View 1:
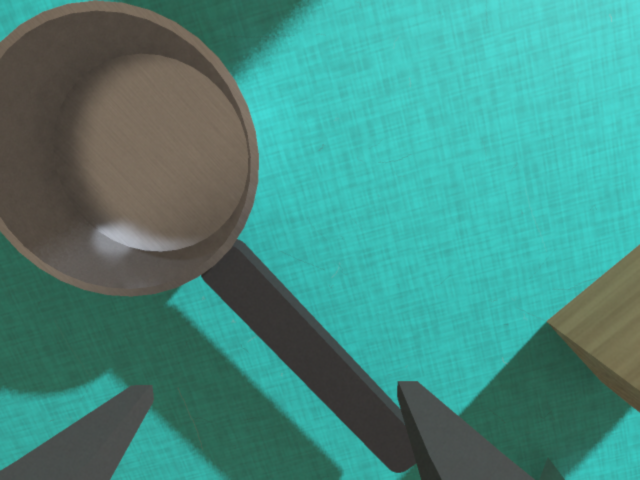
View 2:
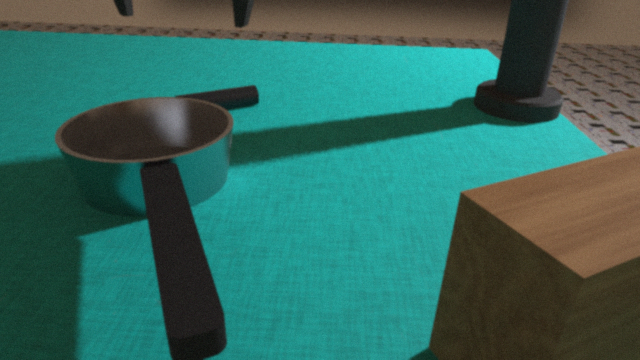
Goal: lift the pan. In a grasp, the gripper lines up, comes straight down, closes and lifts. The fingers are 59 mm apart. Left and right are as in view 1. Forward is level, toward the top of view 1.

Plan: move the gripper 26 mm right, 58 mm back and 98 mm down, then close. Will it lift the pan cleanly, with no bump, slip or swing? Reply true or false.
false

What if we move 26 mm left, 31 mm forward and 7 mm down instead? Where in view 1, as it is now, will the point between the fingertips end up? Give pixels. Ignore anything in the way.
[166, 257]

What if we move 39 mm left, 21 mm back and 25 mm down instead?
[158, 404]

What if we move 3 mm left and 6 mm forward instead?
[261, 366]

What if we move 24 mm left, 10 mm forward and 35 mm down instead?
[209, 300]

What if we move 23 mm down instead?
[282, 347]

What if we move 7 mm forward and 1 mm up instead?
[274, 367]
